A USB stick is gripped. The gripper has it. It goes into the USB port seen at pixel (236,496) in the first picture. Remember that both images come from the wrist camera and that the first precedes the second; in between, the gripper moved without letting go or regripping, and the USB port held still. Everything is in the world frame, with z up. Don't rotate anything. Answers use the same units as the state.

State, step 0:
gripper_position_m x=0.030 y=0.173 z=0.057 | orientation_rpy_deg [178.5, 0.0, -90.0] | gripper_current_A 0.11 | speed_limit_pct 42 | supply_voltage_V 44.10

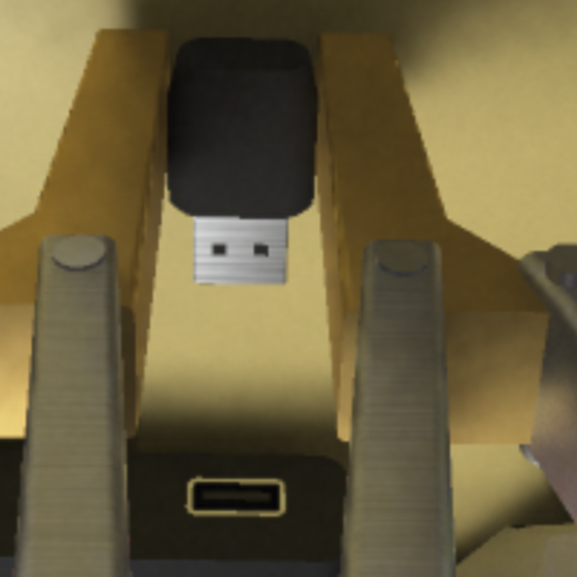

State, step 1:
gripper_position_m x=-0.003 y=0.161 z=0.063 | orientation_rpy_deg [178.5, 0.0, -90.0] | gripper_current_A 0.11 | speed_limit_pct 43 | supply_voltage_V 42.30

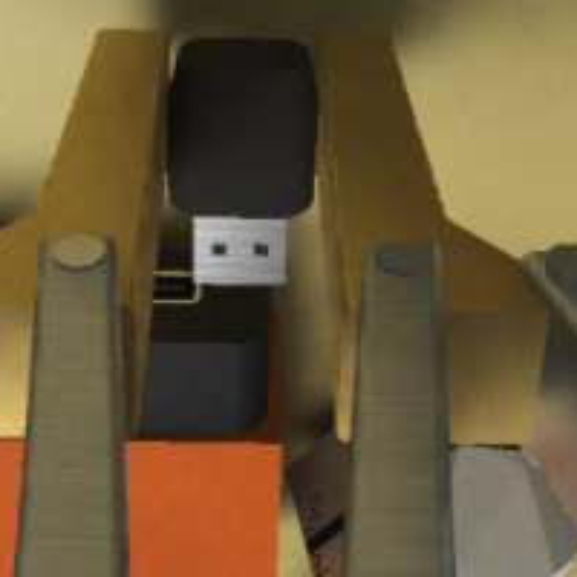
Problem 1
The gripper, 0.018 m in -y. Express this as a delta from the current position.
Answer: x=0.000 y=-0.018 z=0.000
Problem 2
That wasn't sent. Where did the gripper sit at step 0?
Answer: x=0.030 y=0.173 z=0.057
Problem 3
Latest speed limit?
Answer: 43%
